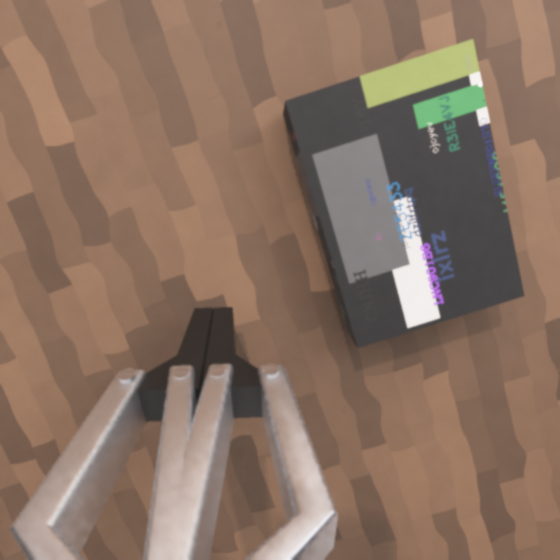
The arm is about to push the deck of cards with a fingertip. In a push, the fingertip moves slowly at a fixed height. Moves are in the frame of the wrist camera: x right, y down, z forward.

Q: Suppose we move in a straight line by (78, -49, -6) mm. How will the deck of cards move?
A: It slides along with almost no turn.

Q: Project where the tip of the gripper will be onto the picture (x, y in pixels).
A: (432, 186)
